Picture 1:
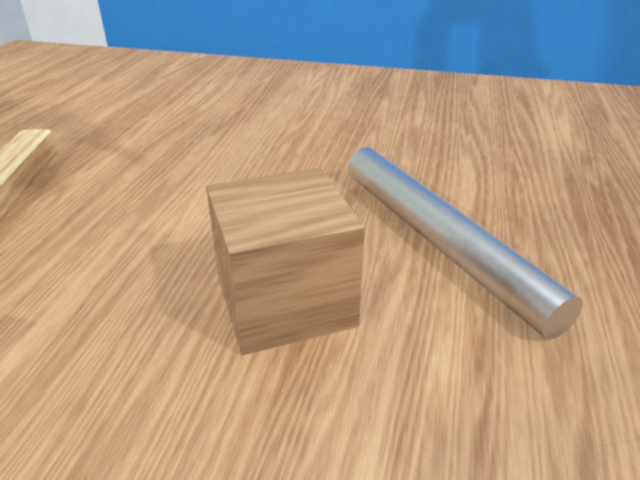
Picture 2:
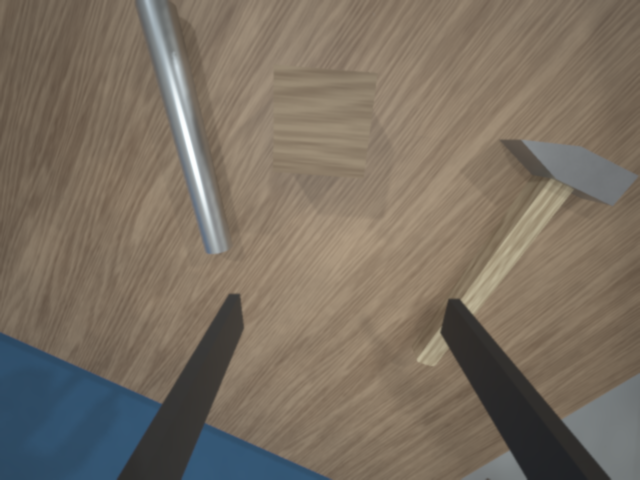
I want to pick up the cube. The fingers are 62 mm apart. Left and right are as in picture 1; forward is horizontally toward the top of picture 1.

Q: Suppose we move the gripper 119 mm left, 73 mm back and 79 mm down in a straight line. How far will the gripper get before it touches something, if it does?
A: All the way
